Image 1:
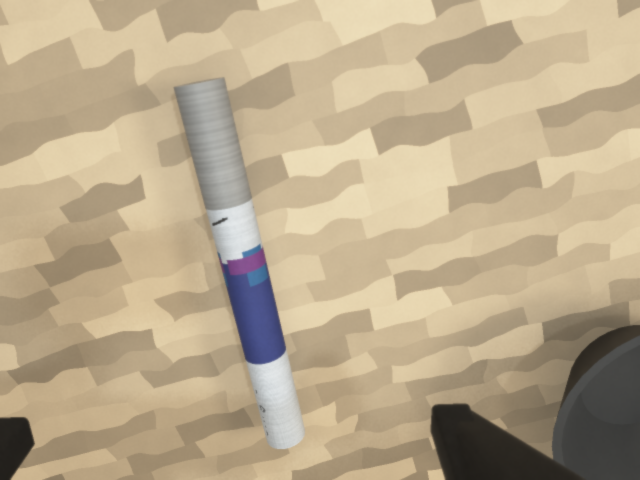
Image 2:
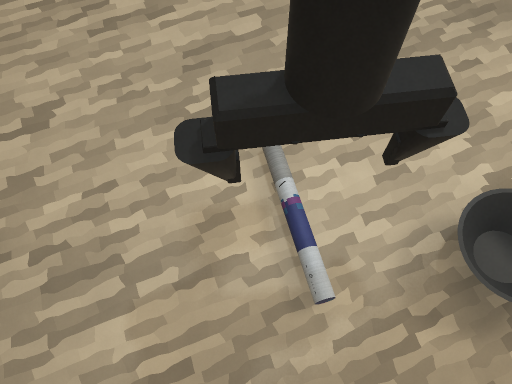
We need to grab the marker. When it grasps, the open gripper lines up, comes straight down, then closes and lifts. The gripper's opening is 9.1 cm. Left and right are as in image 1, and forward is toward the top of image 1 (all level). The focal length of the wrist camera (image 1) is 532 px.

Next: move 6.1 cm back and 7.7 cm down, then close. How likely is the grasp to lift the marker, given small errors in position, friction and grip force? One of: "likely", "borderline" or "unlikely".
likely
